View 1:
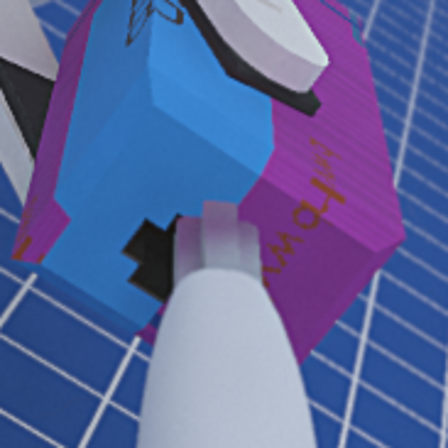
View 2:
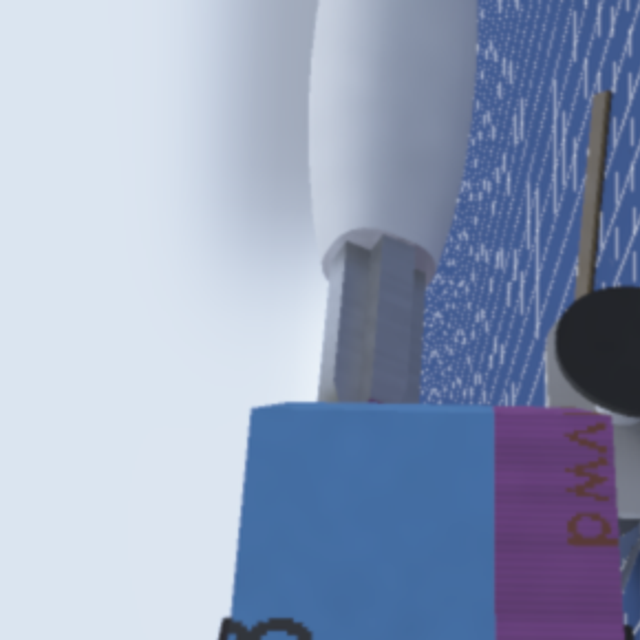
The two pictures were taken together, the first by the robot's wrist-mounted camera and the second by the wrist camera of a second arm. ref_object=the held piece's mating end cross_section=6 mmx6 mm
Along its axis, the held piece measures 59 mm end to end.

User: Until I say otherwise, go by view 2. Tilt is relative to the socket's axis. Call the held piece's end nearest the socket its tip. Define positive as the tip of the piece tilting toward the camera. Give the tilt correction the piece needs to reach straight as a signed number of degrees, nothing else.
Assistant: -2
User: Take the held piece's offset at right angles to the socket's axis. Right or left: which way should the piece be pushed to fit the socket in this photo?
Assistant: It should be pushed to the right.
